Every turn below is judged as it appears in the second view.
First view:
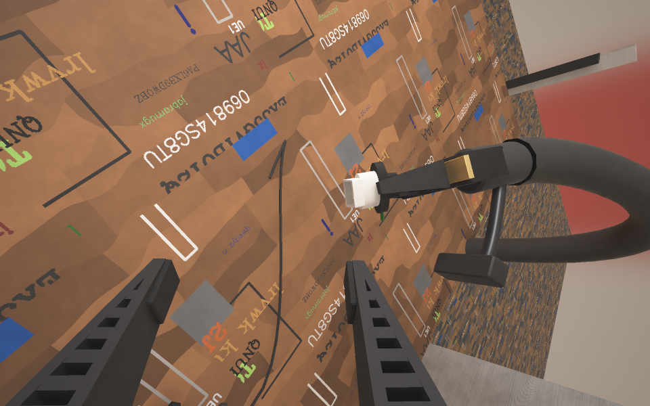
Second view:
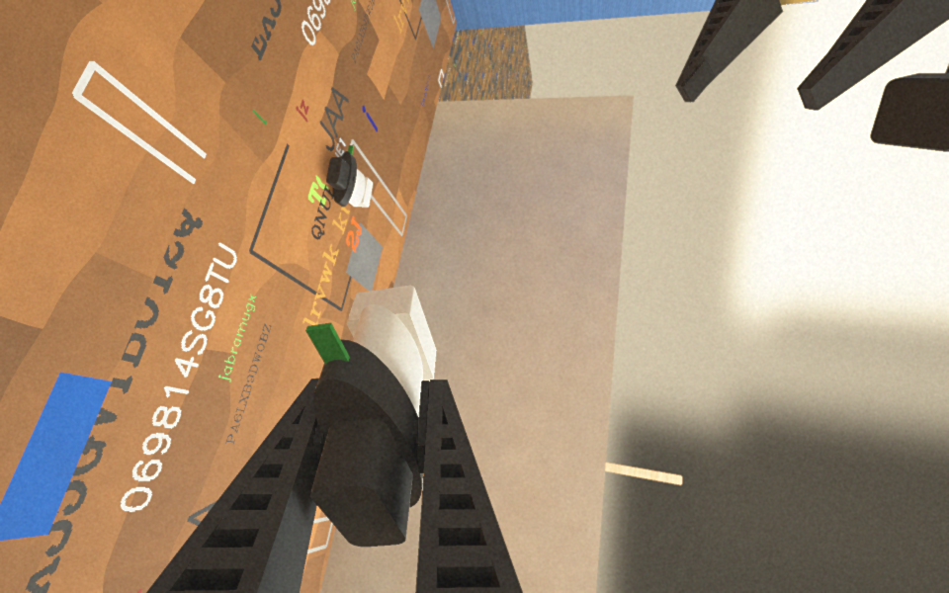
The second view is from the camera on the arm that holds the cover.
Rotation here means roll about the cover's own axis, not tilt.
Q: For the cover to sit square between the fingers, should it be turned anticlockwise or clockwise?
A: Clockwise
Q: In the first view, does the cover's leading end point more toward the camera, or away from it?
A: Toward
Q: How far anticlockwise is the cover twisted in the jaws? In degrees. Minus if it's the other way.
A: +13
